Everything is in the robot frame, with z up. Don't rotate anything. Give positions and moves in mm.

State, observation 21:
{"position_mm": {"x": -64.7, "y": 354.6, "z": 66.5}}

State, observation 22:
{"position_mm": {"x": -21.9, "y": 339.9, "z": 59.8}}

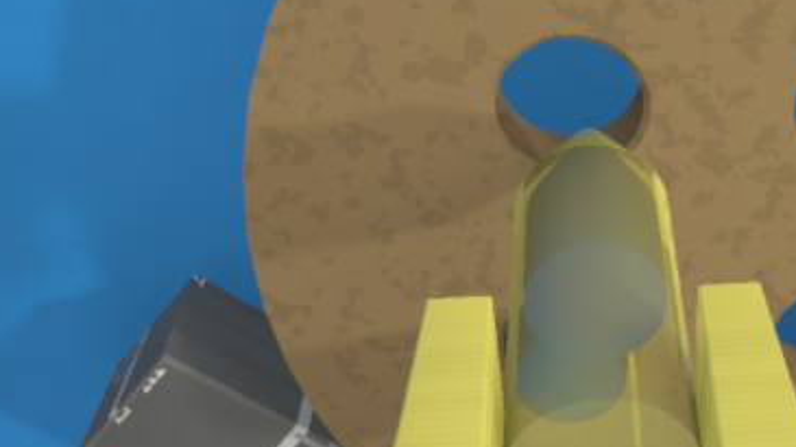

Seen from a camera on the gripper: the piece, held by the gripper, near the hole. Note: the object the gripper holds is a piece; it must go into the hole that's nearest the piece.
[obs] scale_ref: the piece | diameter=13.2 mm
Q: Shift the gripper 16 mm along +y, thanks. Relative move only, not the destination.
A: {"x": 0.0, "y": 16.0, "z": 0.0}
